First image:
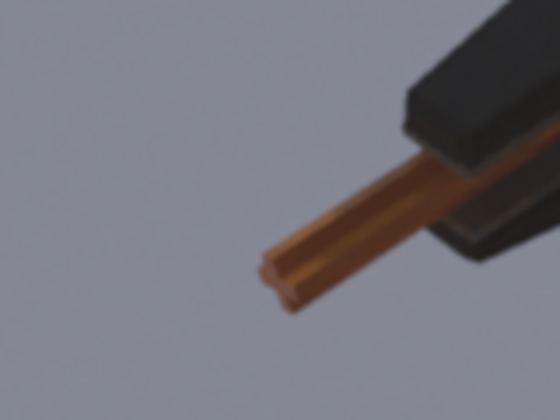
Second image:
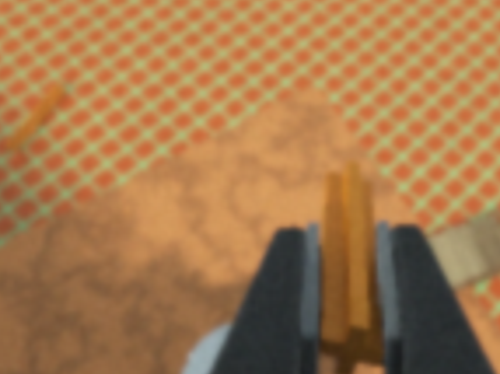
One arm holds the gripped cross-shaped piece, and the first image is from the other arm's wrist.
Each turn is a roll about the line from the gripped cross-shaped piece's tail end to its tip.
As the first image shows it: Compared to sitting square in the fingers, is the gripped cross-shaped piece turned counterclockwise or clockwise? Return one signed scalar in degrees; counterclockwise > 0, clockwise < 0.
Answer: 17.0

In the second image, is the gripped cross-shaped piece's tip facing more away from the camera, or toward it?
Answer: Away
